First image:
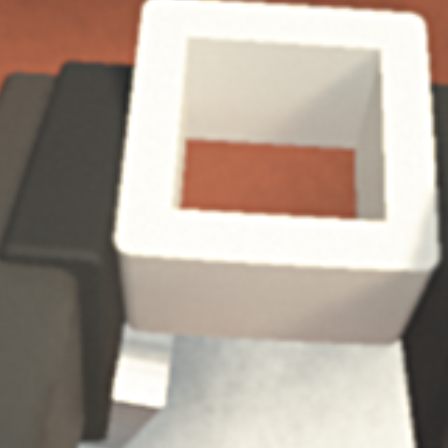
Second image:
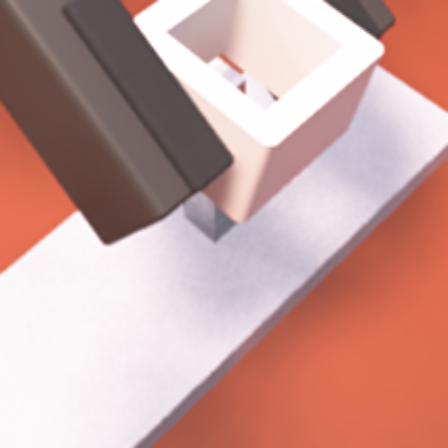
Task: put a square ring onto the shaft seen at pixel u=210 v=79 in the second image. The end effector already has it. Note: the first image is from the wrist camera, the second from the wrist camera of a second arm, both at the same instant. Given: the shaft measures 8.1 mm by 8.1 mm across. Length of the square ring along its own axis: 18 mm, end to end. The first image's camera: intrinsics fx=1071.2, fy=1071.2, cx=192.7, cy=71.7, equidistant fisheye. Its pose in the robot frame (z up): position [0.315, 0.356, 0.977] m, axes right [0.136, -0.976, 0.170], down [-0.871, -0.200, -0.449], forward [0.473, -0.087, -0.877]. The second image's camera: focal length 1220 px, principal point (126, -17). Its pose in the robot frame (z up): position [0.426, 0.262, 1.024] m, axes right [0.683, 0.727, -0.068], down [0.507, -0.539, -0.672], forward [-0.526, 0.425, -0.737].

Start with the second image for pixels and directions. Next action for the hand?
Swing the square ring's rear end 12° to the left and 3° toward the viewer, pivoting on its bottom. Turn it 3° clockwise, as seen from its rear end. Move the square ring 17.1 mm away from the viewer. Then push it straight on.

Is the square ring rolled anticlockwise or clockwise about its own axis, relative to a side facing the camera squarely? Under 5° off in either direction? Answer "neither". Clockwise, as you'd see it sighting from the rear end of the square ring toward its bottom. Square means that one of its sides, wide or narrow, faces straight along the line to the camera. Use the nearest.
clockwise
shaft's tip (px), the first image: (130, 362)
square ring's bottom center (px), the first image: (268, 219)
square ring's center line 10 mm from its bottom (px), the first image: (275, 169)
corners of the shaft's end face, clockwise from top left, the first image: (98, 319), (173, 333), (162, 406), (85, 393)
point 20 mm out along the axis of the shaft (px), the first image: (156, 318)
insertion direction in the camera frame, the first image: [-0.17, 0.45, 0.88]
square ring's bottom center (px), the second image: (229, 119)
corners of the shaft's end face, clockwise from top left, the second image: (175, 79), (210, 51), (246, 78), (211, 107)
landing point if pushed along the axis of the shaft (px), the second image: (229, 167)
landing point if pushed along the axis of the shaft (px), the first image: (241, 256)

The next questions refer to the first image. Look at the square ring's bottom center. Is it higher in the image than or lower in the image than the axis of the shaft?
higher
